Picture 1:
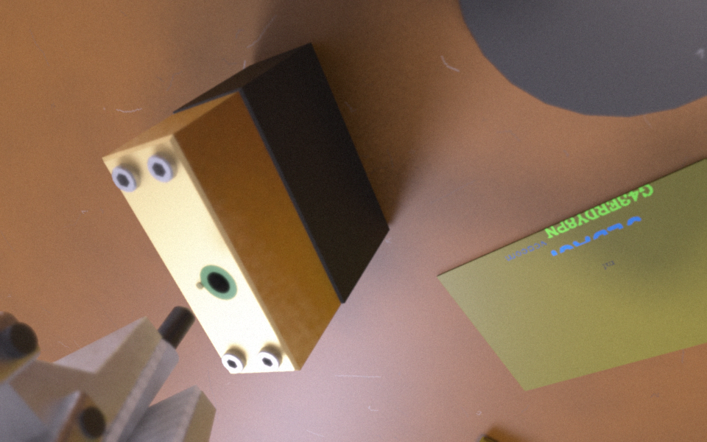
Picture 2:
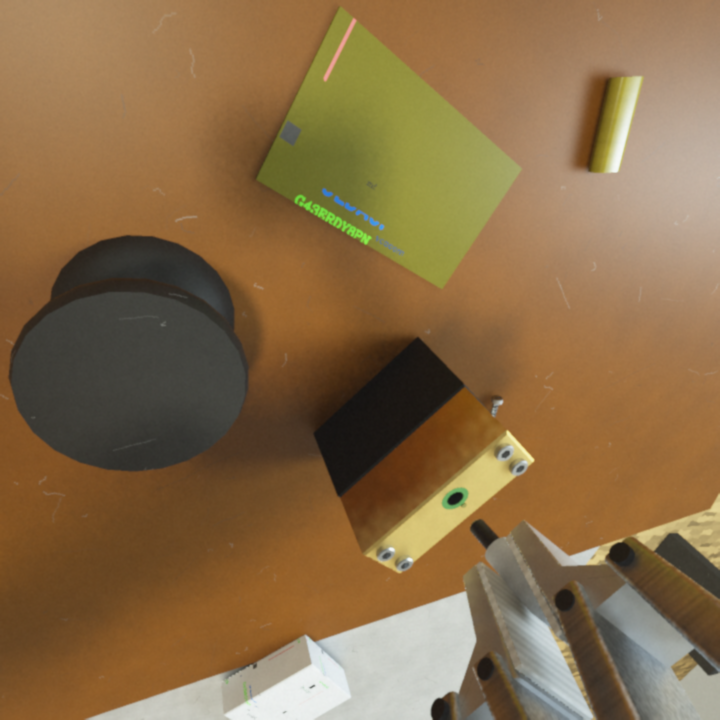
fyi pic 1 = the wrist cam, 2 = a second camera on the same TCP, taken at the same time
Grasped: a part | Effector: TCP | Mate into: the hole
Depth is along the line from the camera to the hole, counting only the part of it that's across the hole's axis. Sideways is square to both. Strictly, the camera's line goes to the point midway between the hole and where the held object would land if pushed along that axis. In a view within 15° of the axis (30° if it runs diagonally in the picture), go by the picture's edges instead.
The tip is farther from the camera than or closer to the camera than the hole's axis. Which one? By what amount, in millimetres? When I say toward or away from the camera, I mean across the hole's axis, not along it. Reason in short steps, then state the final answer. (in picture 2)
Picture 2: tip at (475, 524), hole at (455, 498)
Picture 1: tip at (185, 312), hole at (218, 282)
Let g be the gap along the axis, d the offset away from picture 2's camera, and s the offset to the right in picture 2
s ≈ 0.8 mm
In picture 2 it looks 9.8 mm out along the axis: 0.83 g + 0.57 d = 9.8
In picture 1 it looks -0.9 mm across the axis (right is positive): -0.63 d + 0.78 s = -0.9
Solving: g = 10.1 mm, d = 2.4 mm
Answer: 2.4 mm farther
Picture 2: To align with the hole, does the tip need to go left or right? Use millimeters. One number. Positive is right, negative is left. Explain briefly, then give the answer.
Tip at (475, 524), hole at (455, 498)
Gap along the axis ≈ 10.3 mm
Pushed straight in, it lands at (459, 500)
Its miss has a component of 2.2 px right
Scale that way ≈ 2.97 px/mm
Offset = 2.2 / 2.97 = 0.7 mm
Answer: -0.7
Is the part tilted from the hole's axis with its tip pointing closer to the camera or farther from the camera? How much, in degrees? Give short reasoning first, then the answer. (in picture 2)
Tip at (475, 524)
20 mm back along its center line: (518, 572)
If it were straight, that would be at (512, 578)
The difference has a component of 1.4 px closer to the camera
At about 1.68 px/mm, that's 1.4 / 1.68 = 0.8 mm
Its rear end leans asin(0.8 / 20) = 2° that way, so its tip points farther from the camera
Answer: 2° farther
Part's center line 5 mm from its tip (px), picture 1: (173, 329)
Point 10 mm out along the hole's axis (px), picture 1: (193, 309)
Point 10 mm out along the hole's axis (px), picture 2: (470, 521)
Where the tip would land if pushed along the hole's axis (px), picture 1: (211, 284)
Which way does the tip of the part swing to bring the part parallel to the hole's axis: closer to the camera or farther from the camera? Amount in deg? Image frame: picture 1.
2° farther
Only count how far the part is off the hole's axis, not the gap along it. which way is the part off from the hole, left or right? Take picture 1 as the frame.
left
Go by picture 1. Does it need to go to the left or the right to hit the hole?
right
